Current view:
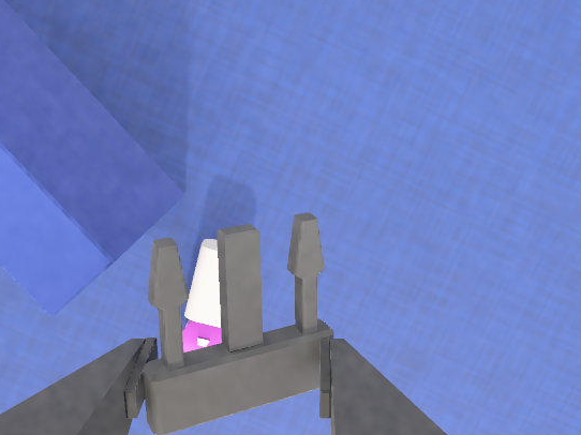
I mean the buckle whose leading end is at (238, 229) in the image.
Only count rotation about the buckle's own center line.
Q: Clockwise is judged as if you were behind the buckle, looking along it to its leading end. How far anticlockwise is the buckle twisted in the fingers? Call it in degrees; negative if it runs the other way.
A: -28
